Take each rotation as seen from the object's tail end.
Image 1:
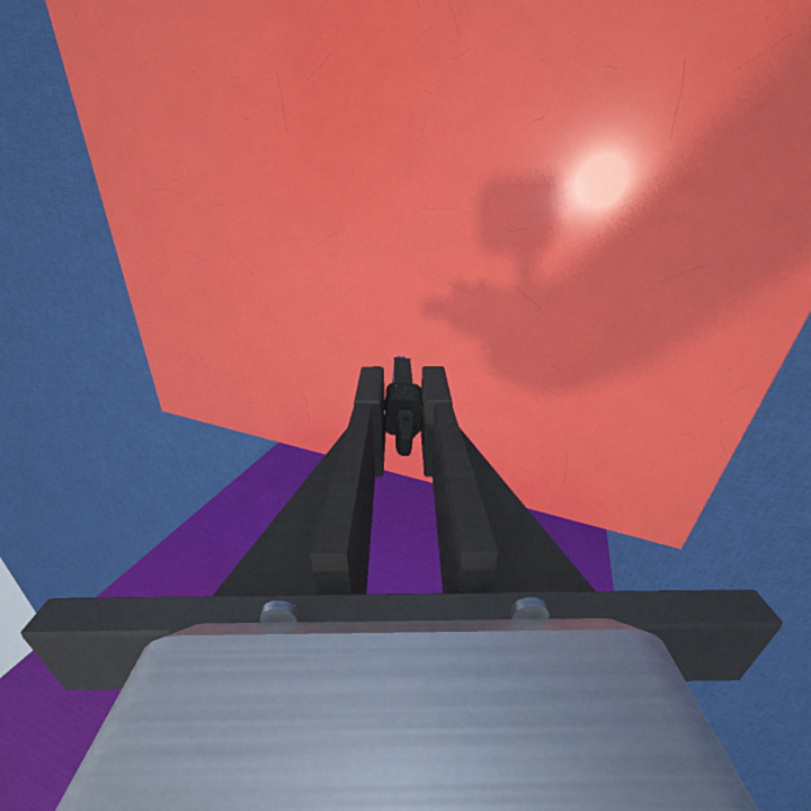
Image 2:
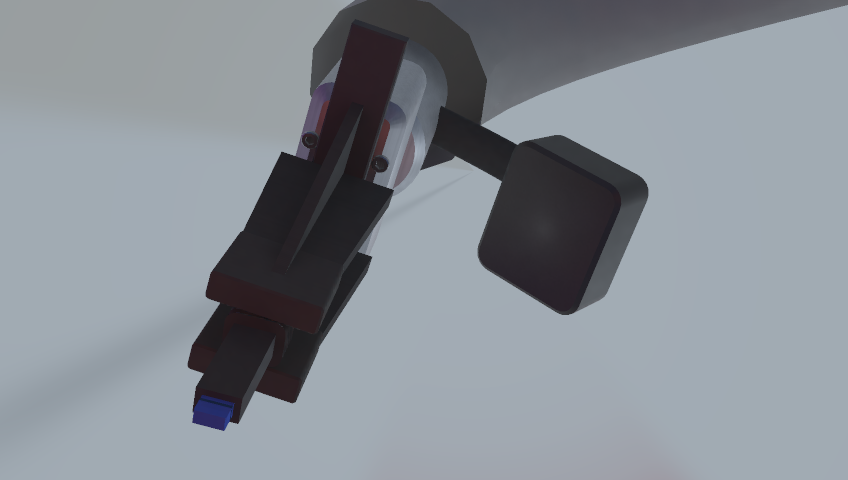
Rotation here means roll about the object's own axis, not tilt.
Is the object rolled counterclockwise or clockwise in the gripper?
Clockwise
